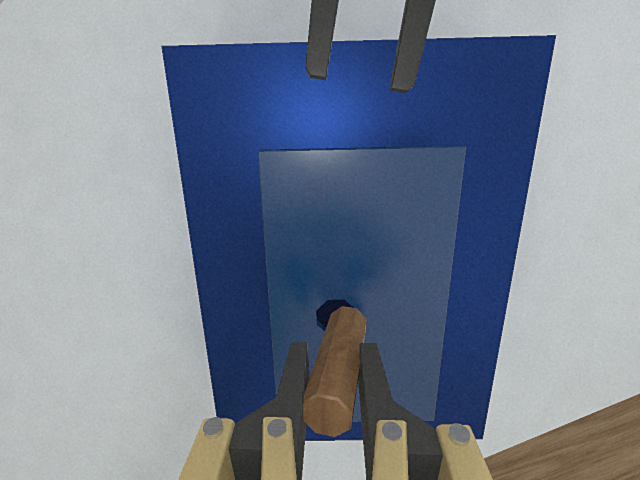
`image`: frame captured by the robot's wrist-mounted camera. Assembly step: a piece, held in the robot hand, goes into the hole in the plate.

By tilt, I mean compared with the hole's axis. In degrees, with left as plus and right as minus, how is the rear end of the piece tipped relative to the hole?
+12°
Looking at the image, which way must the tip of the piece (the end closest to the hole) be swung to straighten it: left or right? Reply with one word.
left
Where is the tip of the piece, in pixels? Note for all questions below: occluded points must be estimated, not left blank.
(348, 322)
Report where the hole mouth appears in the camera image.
(336, 317)
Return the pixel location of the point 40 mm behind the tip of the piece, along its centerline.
(329, 401)
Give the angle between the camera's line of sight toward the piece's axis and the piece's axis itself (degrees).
34°
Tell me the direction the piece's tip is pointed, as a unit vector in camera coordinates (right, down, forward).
[0.22, -0.33, 0.92]
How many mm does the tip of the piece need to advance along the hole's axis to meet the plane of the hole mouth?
3.5 mm
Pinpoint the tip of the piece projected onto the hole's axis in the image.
(336, 322)
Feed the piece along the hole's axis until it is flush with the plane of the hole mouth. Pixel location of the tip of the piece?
(347, 317)
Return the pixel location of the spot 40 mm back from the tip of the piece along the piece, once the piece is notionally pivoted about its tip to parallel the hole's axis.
(360, 402)
